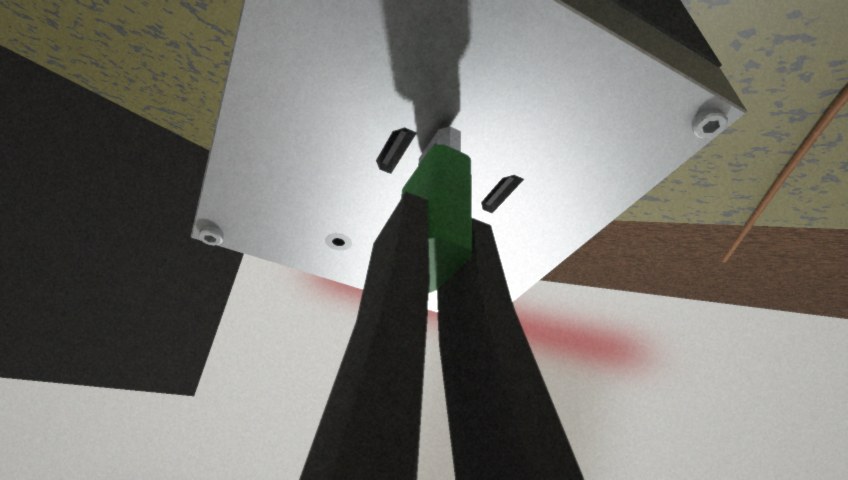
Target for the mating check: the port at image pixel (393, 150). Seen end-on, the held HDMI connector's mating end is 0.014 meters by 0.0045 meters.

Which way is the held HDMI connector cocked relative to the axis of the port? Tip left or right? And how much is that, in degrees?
1° right
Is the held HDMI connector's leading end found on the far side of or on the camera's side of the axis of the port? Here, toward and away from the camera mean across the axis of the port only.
camera's side
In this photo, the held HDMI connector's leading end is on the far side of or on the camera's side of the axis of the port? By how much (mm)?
3.3 mm to the camera's side
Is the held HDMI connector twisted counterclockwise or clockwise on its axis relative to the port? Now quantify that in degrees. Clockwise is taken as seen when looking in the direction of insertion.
0°
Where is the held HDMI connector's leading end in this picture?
(437, 147)
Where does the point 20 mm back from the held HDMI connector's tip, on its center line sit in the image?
(433, 213)
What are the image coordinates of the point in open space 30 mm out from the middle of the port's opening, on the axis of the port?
(382, 249)
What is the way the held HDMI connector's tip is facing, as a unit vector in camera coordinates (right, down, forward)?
[0.05, -0.79, 0.61]
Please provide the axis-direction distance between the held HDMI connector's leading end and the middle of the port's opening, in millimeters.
1.7
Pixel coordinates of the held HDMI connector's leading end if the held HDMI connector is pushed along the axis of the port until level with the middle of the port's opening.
(437, 142)
